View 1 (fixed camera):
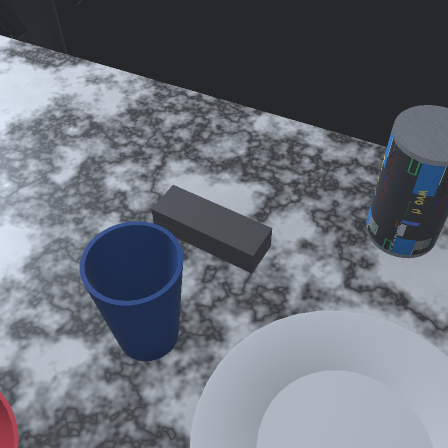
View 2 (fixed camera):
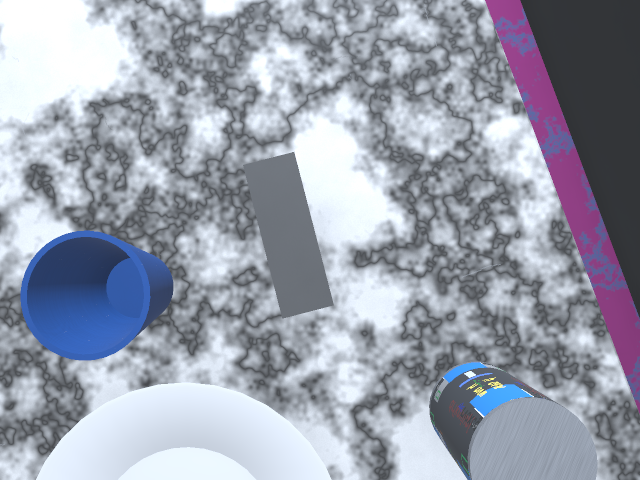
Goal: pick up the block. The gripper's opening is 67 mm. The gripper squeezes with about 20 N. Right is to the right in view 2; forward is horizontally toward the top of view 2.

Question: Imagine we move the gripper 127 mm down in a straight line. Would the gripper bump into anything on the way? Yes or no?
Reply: Yes
